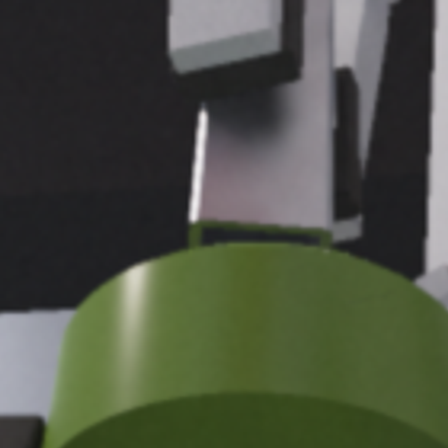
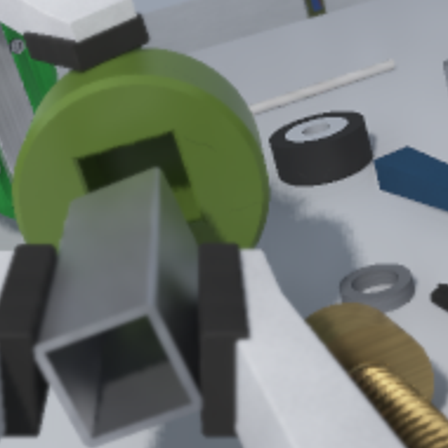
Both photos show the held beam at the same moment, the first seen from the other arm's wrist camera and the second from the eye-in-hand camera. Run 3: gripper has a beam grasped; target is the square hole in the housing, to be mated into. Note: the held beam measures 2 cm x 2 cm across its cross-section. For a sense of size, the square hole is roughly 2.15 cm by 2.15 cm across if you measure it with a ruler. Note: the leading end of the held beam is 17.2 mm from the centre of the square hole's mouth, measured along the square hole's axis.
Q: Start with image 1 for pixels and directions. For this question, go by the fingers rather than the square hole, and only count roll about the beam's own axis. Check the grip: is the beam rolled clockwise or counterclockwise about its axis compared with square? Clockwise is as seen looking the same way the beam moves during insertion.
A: Counterclockwise
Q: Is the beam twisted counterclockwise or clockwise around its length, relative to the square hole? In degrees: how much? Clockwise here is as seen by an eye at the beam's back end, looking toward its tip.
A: Counterclockwise, 6 degrees
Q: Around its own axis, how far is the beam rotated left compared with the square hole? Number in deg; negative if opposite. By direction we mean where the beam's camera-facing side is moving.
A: -6
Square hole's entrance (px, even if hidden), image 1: (254, 368)
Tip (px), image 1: (257, 268)
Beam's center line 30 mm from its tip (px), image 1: (265, 121)
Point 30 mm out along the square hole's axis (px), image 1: (262, 204)
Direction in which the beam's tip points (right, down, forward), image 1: [-0.01, 0.77, -0.64]
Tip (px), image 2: (133, 226)
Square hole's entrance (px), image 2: (140, 191)
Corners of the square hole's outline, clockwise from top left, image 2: (76, 161), (173, 133), (202, 222), (108, 247)
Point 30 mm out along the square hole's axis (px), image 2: (134, 256)
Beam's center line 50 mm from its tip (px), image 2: (119, 368)
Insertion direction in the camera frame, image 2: [0.02, -0.34, 0.94]
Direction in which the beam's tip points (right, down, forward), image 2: [0.02, -0.34, 0.94]
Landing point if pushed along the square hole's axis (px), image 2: (137, 191)
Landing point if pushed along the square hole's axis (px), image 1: (252, 366)
